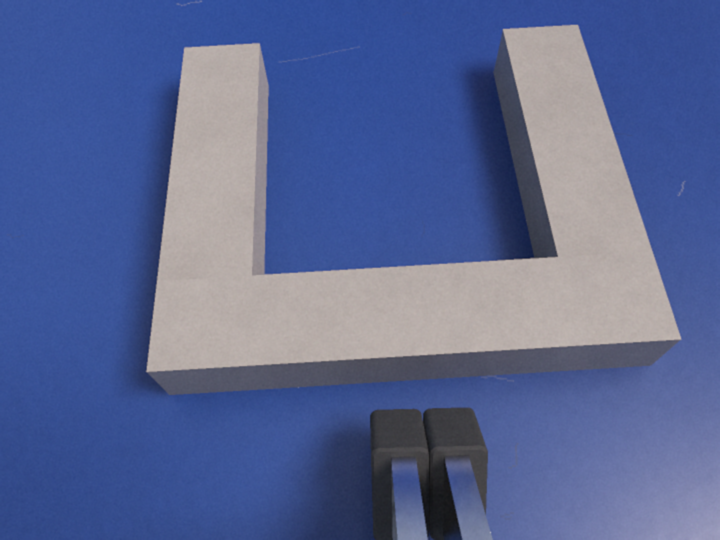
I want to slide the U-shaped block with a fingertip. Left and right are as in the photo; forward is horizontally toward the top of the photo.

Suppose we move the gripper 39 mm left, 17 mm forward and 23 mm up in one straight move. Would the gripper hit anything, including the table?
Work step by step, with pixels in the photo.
Path of the gripper's tip: (422, 451) to (210, 329)
Height above the table: 7 mm to 31 mm
Nothing is in the way.
Answer: No.
